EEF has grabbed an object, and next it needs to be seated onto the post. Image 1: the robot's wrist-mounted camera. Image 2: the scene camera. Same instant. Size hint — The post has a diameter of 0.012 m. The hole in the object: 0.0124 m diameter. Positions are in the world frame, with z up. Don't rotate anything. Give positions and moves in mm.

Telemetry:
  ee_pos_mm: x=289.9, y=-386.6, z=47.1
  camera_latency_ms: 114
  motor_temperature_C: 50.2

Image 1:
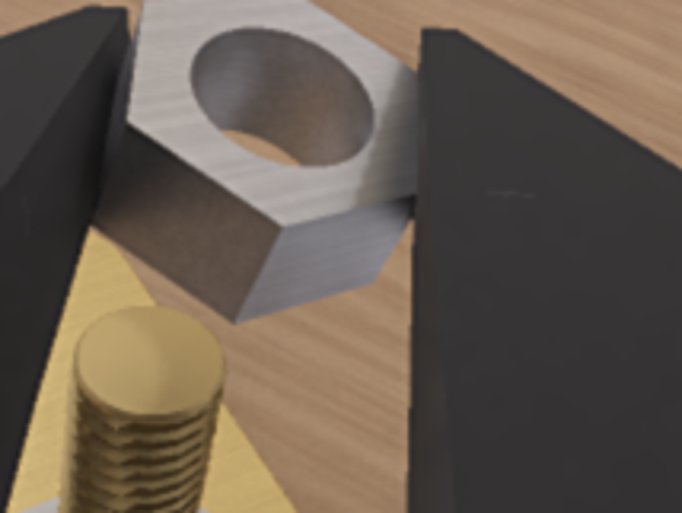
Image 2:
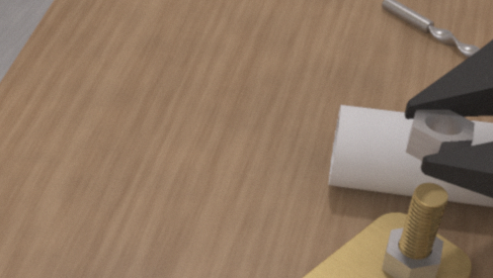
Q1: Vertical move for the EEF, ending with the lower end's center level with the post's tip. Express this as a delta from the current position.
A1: x=0.0, y=0.0, z=-16.7
